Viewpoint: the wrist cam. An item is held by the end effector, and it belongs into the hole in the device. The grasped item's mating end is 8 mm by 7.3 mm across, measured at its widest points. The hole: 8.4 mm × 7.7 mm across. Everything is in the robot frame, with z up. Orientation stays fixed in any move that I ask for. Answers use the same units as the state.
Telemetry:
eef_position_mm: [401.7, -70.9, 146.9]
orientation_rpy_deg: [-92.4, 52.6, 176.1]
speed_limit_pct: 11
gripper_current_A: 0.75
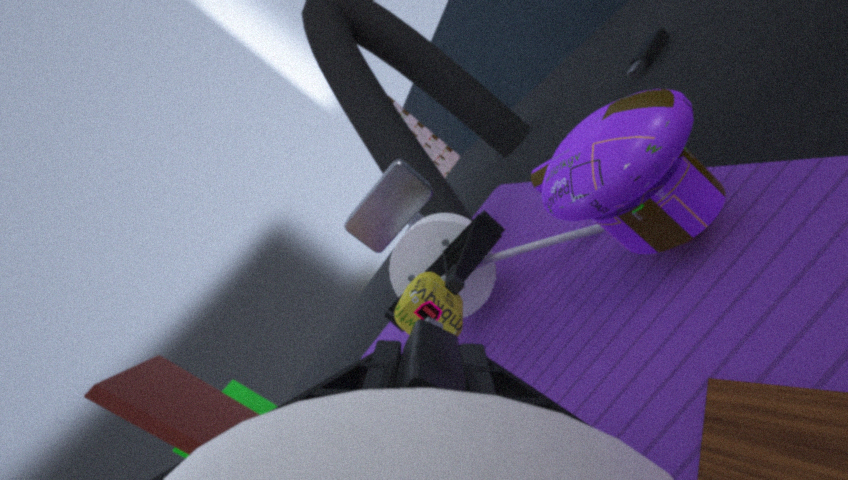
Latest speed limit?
11%
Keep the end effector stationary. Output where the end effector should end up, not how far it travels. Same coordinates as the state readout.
[401.7, -70.9, 146.9]
